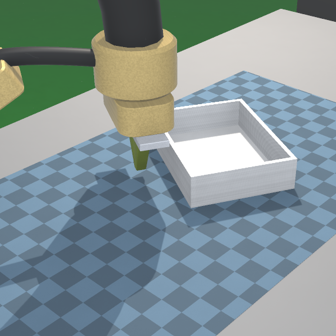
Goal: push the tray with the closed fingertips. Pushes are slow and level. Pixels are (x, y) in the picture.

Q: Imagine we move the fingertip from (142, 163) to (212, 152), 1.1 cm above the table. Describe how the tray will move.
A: It slides along with almost no turn.

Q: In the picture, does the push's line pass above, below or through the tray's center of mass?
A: Through it

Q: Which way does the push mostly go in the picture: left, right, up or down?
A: right
